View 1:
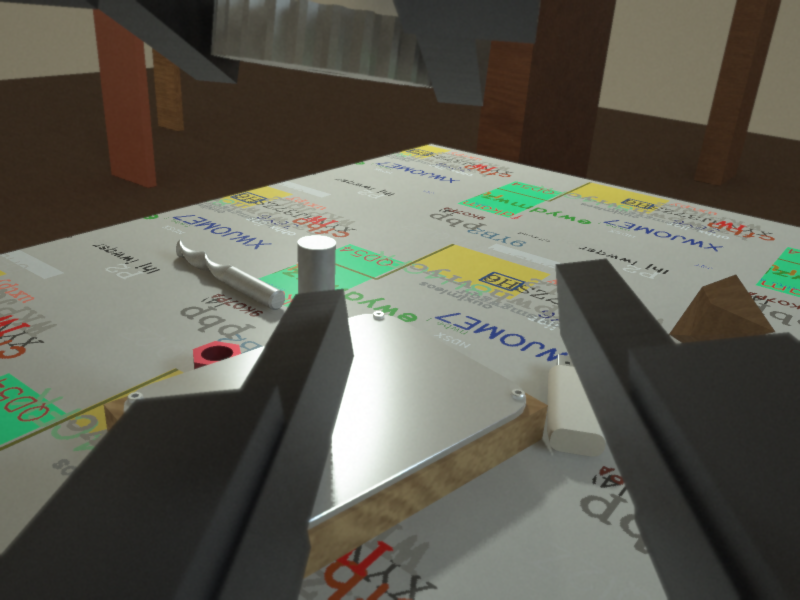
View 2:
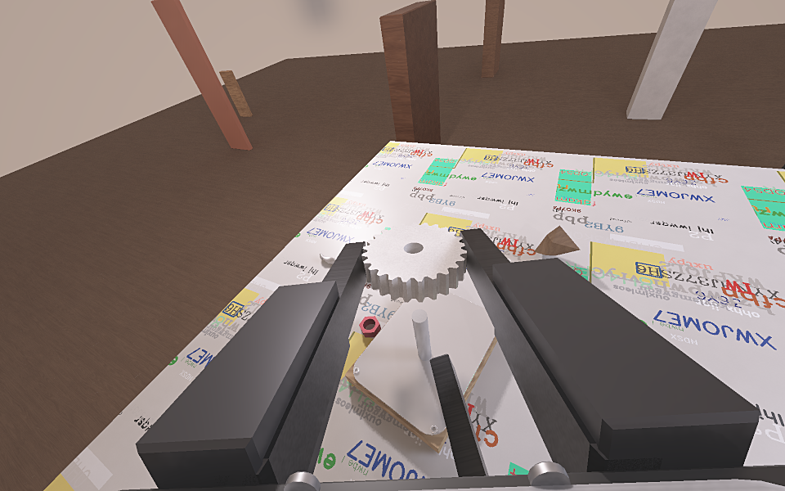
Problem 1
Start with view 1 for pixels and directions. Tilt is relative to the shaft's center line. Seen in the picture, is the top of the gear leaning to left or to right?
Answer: right

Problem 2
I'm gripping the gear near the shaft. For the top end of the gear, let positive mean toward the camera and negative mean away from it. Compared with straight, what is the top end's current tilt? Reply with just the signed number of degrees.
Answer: -9

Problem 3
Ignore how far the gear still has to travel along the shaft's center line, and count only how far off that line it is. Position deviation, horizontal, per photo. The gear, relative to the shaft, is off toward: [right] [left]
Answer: Right

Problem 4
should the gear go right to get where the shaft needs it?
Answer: no

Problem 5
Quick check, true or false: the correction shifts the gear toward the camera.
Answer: True
